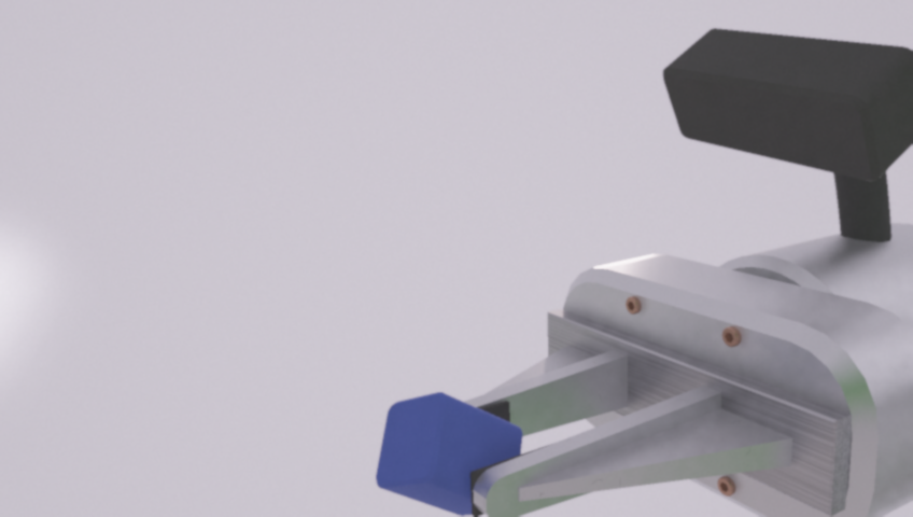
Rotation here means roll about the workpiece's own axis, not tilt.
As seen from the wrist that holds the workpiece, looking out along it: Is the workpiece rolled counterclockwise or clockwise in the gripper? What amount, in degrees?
clockwise, 28.4°
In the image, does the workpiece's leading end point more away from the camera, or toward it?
toward
